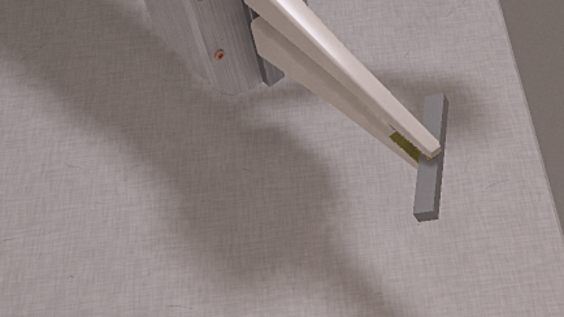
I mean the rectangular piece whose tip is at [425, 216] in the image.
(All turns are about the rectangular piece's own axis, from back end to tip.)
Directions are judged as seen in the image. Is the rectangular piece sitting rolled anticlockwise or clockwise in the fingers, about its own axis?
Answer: Anticlockwise
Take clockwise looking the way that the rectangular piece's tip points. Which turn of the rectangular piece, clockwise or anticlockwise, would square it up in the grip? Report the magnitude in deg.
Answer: 18 degrees anticlockwise
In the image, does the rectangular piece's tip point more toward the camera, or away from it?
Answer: Toward
